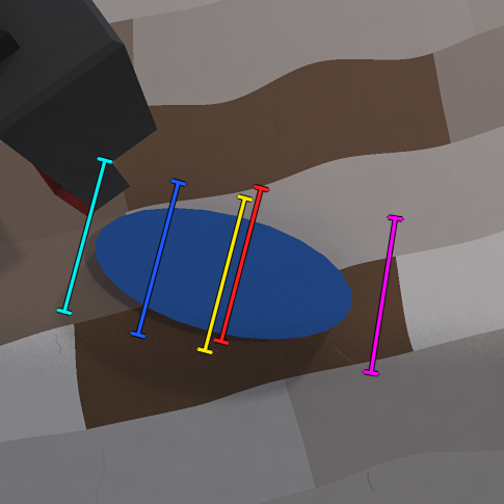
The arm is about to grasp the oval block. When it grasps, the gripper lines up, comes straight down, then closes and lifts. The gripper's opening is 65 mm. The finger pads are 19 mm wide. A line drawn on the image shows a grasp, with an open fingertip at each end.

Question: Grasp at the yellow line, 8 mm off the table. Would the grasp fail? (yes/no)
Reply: no
